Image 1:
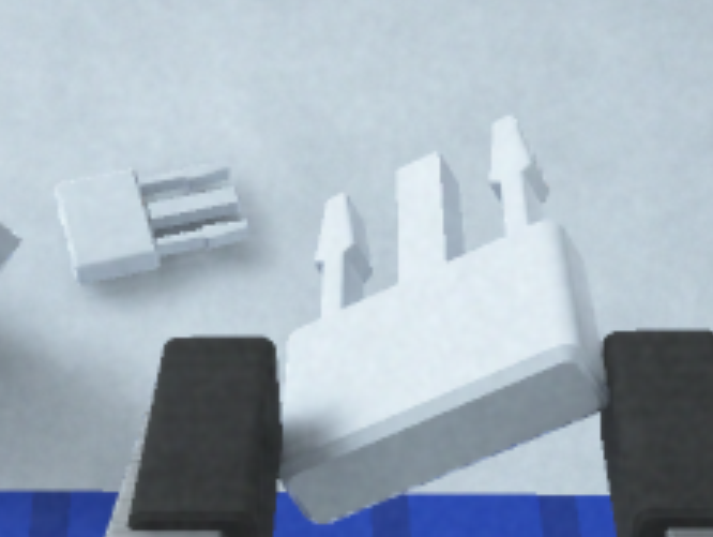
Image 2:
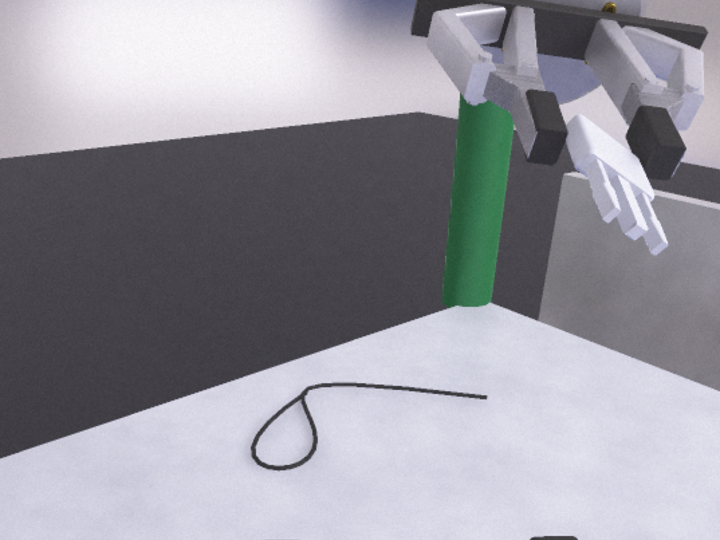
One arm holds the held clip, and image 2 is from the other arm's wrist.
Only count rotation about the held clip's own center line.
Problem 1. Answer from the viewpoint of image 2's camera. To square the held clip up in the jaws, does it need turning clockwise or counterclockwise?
counterclockwise
